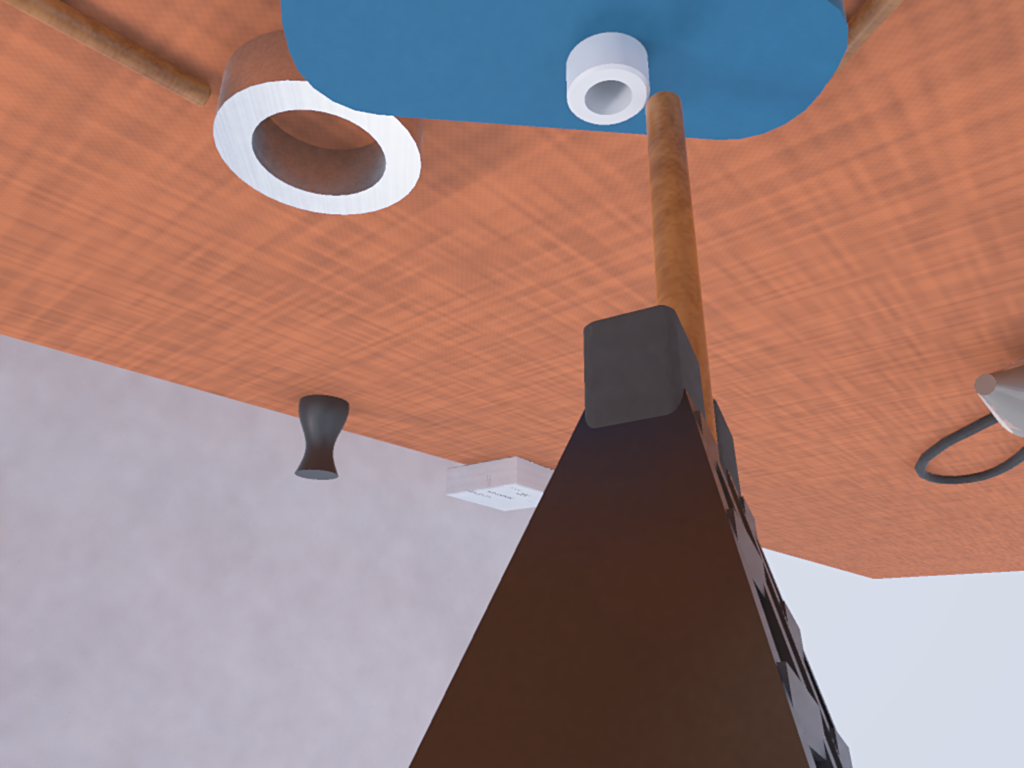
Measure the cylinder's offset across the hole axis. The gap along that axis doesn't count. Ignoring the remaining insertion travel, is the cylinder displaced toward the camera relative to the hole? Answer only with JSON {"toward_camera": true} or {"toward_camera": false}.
{"toward_camera": false}
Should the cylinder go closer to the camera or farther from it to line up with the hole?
Closer
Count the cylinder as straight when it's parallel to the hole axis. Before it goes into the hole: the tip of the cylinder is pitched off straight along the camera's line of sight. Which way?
Away from the lens
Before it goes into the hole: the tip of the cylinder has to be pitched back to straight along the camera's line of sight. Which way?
Toward the lens
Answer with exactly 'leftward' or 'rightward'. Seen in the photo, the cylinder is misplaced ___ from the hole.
rightward
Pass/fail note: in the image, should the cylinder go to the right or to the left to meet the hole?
To the left
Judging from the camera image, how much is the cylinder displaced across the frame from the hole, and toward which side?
6.7 mm toward the right
